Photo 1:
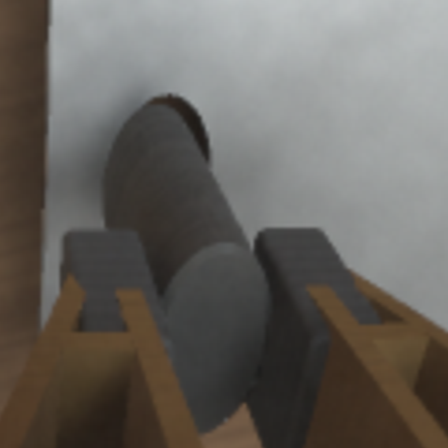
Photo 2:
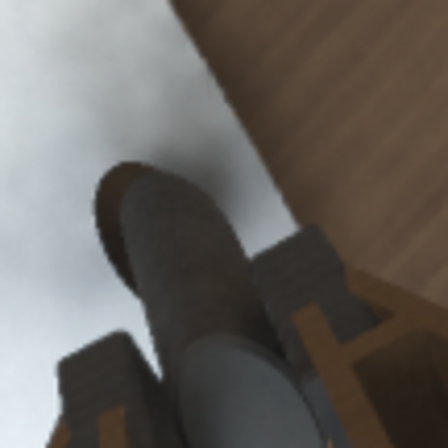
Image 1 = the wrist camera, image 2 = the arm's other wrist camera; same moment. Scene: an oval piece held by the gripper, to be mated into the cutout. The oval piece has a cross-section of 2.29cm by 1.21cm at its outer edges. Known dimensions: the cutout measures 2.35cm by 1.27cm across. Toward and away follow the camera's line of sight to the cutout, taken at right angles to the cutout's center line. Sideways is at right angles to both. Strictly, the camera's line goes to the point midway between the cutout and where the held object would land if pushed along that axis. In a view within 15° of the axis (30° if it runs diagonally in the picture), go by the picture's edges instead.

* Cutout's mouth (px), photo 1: [162, 177]
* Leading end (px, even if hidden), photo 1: [148, 185]
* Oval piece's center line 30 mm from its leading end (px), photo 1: [199, 320]
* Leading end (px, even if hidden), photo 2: [185, 250]
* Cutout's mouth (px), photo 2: [162, 246]
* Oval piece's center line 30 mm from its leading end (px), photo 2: [241, 402]
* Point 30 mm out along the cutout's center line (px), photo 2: [218, 371]
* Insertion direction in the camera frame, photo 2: [-0.01, -0.37, 0.93]
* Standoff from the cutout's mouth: 3 mm
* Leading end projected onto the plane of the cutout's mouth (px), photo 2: [180, 239]
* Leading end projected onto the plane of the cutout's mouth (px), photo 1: [145, 173]
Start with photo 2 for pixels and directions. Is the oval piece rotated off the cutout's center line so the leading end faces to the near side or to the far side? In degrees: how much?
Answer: Near side, 4°
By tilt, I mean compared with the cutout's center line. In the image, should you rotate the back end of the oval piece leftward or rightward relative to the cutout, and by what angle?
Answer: Rightward, 3°
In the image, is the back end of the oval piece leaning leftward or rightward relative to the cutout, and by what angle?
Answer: Leftward, 3°
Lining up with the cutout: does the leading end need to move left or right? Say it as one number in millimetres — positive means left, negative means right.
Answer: 2
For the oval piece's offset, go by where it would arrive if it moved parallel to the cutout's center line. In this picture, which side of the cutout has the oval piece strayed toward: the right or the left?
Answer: It has strayed toward the right.
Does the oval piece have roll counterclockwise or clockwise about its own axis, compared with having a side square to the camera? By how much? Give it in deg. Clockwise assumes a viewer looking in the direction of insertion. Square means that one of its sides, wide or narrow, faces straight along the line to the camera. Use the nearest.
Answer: Counterclockwise, 9°
